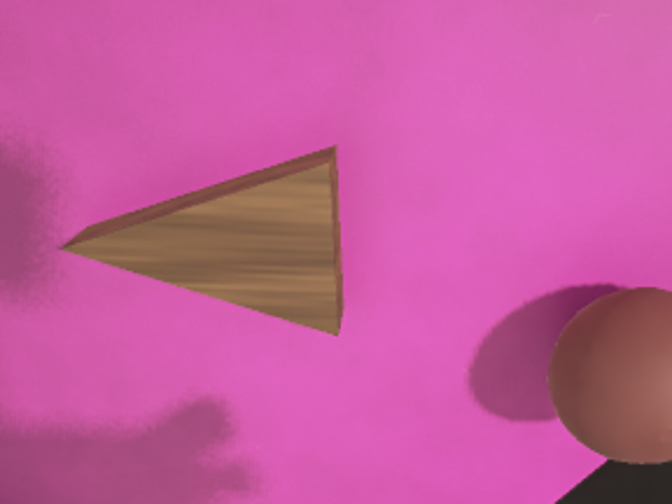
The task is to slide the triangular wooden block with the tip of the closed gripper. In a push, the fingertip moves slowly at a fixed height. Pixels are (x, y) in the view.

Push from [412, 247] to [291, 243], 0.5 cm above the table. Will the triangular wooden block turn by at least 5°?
No.
